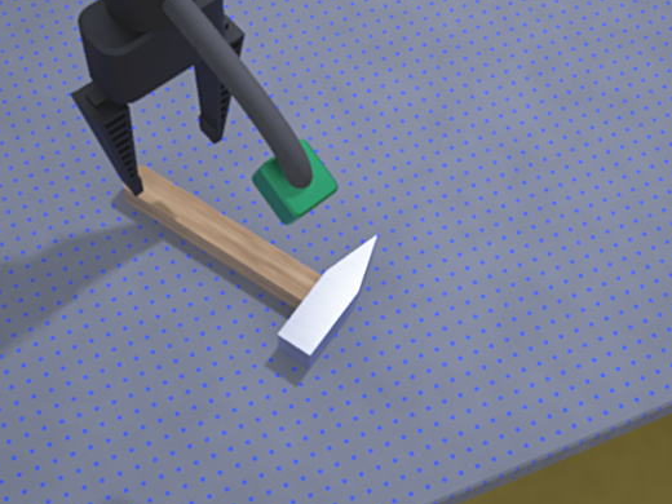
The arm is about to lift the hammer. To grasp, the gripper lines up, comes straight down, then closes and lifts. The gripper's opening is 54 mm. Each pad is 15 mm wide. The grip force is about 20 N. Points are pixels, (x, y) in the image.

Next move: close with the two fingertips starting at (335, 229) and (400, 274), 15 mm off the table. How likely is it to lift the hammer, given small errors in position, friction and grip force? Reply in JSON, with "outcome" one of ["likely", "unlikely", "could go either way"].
{"outcome": "could go either way"}
